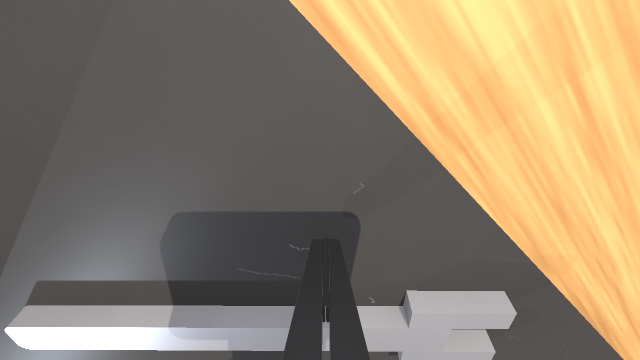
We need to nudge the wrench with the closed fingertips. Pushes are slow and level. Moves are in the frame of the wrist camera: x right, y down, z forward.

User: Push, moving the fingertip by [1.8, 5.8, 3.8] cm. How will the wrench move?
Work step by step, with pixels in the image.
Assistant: The push goes from [325, 244] to [364, 358].
In the image, it goes mostly down.
The center of mass is at [277, 328].
The push's line passes right of the center of mass.
Pushing down, right of the center of mass, turns it clockwise.
Answer: It slides, and turns clockwise by about 20° (seen from above).
